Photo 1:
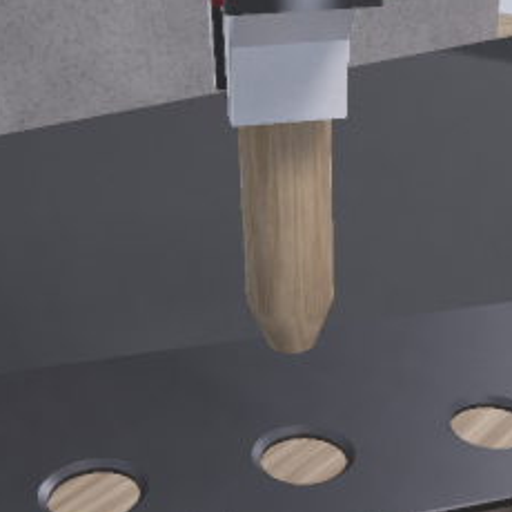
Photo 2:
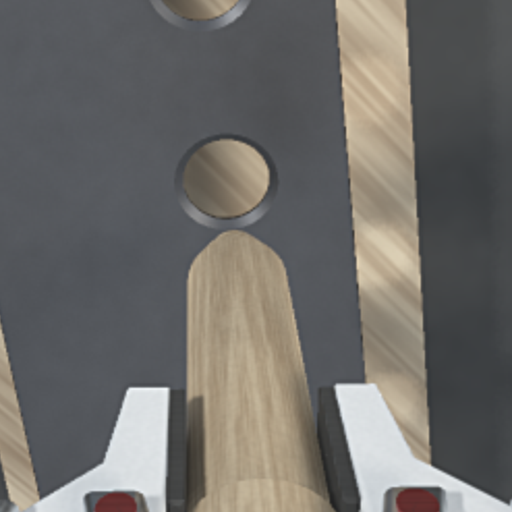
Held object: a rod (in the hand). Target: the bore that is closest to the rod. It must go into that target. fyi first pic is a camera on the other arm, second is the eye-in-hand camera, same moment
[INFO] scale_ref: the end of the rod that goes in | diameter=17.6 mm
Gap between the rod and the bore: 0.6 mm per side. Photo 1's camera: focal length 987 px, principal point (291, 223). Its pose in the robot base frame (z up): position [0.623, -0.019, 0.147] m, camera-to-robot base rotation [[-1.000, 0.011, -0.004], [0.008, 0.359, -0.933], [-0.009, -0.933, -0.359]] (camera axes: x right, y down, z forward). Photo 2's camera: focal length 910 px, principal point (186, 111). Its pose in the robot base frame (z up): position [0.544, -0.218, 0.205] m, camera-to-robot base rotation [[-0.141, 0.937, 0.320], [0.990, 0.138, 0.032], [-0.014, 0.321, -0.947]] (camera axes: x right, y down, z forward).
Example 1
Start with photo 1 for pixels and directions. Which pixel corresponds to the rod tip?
(291, 342)
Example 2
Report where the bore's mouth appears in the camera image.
(303, 453)
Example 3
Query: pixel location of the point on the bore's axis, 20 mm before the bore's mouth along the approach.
(303, 371)
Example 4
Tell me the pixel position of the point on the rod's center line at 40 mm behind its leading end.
(285, 156)
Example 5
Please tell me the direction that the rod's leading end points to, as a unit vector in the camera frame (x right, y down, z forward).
[0.03, 0.93, 0.37]
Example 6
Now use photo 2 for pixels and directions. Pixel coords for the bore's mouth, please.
(226, 182)
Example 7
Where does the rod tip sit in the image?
(234, 252)
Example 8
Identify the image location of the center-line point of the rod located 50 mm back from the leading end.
(251, 430)
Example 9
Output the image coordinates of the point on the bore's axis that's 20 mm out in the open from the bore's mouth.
(229, 222)
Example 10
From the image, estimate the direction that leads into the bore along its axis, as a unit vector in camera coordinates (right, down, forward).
[0.01, -0.32, 0.95]
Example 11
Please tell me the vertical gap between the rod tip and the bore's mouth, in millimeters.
27.7 mm
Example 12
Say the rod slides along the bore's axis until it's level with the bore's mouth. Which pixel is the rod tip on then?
(230, 193)
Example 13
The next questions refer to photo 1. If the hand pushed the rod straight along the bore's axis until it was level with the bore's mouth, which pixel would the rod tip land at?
(292, 456)
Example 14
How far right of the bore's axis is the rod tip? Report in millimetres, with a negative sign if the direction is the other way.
-2.3
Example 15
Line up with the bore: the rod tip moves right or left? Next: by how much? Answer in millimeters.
right, 2.3 mm
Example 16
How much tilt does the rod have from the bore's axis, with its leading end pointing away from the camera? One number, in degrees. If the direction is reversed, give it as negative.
+0.7
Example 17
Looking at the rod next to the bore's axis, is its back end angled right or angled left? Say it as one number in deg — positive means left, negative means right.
+1.3
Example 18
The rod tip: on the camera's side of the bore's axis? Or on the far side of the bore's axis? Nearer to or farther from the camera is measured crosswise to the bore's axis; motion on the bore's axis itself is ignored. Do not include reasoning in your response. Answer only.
camera's side
